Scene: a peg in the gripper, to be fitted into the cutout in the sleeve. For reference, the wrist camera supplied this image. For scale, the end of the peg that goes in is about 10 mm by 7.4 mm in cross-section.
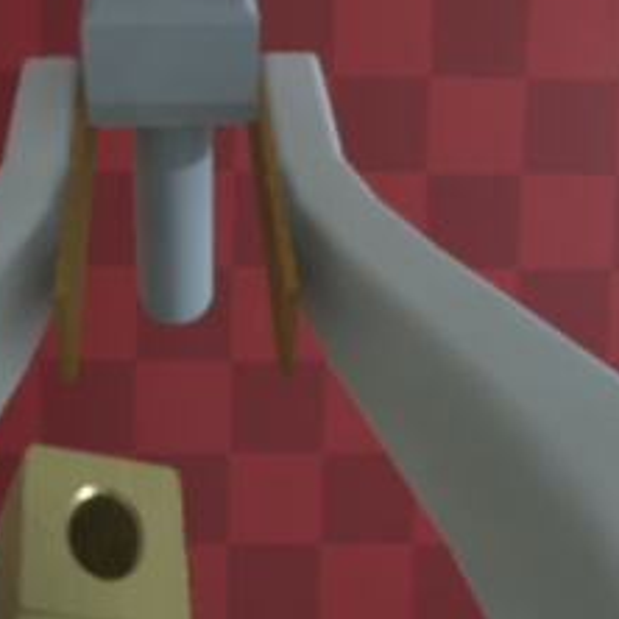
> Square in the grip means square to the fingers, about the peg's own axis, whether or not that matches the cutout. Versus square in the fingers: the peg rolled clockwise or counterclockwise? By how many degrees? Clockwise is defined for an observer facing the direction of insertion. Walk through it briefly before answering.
Across its leading end, its midline runs from (139, 291) to (211, 289)
Square in the fingers, that would run from (139, 291) to (211, 289)
So it's rolled about 0°
Answer: 0°

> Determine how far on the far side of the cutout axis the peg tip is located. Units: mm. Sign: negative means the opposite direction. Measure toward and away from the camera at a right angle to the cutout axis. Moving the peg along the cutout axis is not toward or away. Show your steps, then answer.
Leading end at (175, 290), cutout at (105, 531)
Gap along the axis ≈ 25.5 mm
Pushed straight in, it lands at (101, 451)
Its miss has a component of 70.3 px farther from the camera
Scale that way ≈ 7.2 px/mm
Offset = 70.3 / 7.2 = 9.8 mm
Answer: 9.8

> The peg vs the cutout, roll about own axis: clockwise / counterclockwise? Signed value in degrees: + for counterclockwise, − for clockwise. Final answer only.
-3

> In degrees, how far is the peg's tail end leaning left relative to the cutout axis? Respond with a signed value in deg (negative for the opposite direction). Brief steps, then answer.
Leading end at (175, 290)
30 mm back along its center line: (169, 23)
If it were straight, that would be at (289, 40)
The difference has a component of 114.5 px left
At about 11.63 px/mm, that's 114.5 / 11.63 = 9.8 mm
Its tail end leans asin(9.8 / 30) = 19° that way, so its leading end points right
Answer: 19

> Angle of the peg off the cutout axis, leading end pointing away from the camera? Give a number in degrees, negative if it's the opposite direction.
6

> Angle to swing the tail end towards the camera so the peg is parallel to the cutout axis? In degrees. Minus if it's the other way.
-6

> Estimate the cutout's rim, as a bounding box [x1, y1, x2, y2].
[69, 490, 140, 576]

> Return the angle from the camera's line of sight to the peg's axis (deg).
49°

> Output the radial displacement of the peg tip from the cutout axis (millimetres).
10.6 mm
